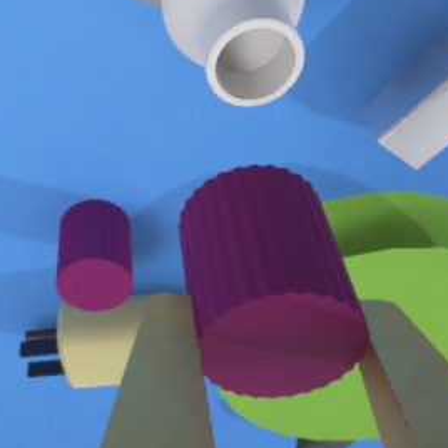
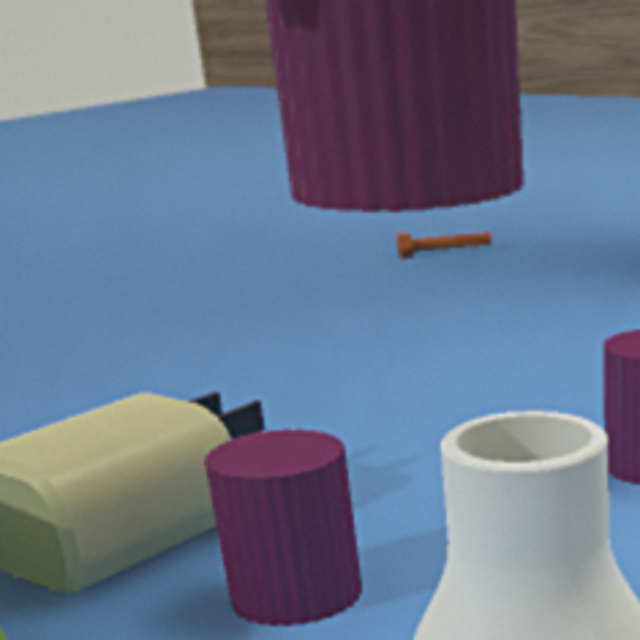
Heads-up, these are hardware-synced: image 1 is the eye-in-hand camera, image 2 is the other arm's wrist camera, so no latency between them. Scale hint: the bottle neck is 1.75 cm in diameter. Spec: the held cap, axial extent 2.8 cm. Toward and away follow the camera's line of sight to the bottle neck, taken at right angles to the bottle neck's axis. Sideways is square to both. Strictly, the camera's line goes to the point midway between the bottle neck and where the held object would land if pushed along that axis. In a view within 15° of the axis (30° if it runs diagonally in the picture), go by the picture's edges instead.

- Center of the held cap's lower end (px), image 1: (248, 220)
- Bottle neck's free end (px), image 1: (255, 65)
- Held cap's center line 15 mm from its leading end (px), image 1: (264, 283)
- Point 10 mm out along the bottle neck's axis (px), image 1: (265, 93)
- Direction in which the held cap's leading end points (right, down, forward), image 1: [0.03, -0.68, 0.73]
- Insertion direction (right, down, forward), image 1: [0.03, -0.68, 0.73]
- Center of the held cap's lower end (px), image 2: (408, 189)
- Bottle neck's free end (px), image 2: (523, 437)
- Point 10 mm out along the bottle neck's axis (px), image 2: (519, 343)
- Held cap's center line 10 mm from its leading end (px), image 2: (399, 85)
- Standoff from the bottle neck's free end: 23 mm
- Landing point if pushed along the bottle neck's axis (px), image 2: (427, 400)
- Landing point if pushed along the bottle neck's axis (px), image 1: (229, 145)
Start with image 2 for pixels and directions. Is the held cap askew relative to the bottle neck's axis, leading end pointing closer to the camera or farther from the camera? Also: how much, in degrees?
0°
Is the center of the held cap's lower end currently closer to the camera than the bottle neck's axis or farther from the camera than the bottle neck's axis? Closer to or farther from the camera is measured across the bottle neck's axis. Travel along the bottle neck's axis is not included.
Farther
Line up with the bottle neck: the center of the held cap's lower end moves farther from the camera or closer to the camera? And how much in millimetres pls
14 mm closer
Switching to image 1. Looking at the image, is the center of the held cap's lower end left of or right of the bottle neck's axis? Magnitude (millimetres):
9 mm left
